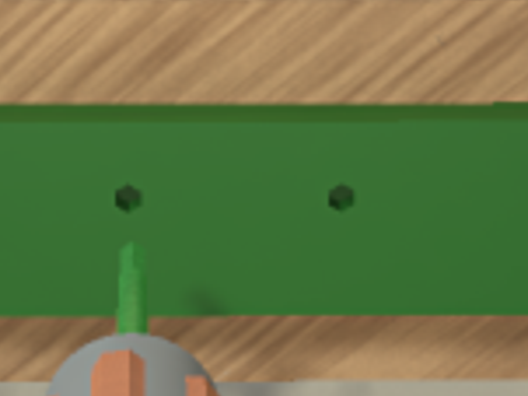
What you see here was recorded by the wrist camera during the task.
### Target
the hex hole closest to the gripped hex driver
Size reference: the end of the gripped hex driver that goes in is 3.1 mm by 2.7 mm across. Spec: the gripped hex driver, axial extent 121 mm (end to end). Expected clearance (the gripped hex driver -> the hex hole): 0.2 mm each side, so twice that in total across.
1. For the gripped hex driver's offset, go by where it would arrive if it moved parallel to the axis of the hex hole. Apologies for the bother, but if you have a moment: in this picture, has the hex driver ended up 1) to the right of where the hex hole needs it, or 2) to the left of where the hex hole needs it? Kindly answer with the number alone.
1
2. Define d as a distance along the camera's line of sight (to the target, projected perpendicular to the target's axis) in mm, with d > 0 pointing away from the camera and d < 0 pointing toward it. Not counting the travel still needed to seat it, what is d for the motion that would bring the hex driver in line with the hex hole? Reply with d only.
-3.4
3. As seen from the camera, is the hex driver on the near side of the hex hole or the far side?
far
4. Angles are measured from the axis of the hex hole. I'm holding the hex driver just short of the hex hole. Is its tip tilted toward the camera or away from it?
Away from the camera.
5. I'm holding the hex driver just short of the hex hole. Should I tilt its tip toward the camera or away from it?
Toward the camera.
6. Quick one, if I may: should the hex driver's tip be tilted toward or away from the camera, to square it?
Toward
